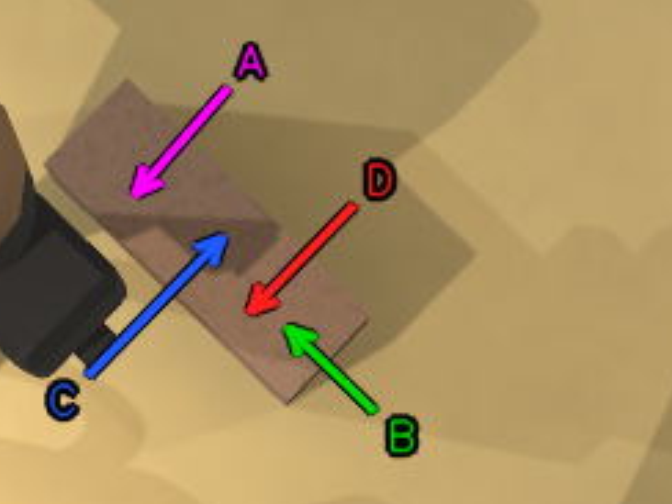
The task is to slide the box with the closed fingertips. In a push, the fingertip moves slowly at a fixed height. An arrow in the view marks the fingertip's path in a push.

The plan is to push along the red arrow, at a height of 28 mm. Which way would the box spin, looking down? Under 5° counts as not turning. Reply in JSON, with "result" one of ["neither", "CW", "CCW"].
{"result": "CW"}
